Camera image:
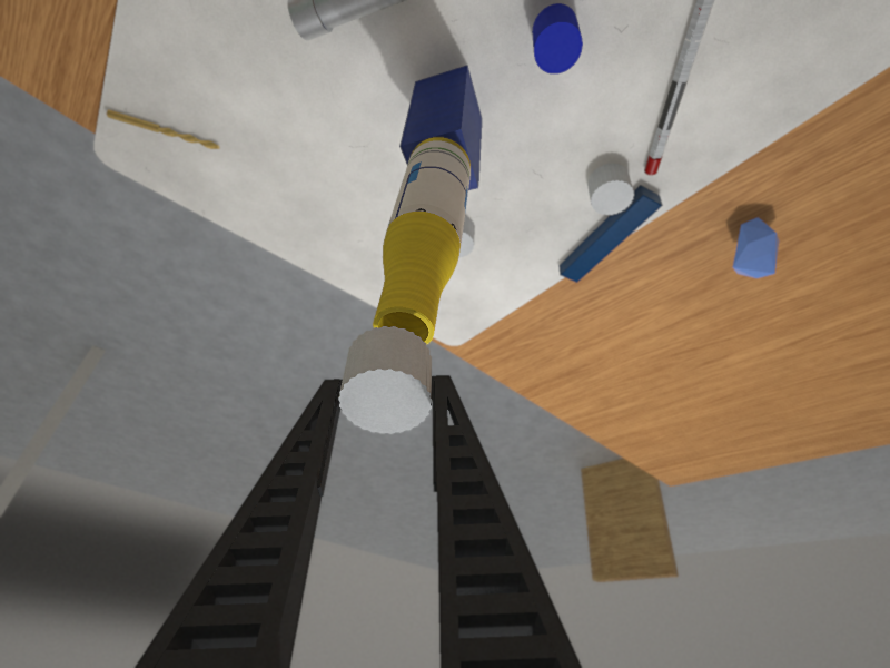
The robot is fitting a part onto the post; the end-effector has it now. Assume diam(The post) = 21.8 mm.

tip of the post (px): (403, 329)
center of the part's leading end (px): (389, 359)
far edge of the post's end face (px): (398, 348)
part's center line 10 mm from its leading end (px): (387, 380)
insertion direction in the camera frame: [0.10, -0.74, 0.67]
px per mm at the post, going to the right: 2.9
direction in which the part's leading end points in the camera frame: [-0.03, -0.61, 0.79]
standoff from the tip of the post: 14.7 mm
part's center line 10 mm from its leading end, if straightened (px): (384, 384)
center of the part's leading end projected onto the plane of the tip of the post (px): (397, 326)
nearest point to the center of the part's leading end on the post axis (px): (395, 362)
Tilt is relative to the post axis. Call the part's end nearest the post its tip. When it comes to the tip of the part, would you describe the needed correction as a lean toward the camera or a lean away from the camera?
Toward
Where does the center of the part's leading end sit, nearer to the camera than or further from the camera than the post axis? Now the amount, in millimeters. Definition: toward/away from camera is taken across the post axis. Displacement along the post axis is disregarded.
nearer, 1.0 mm
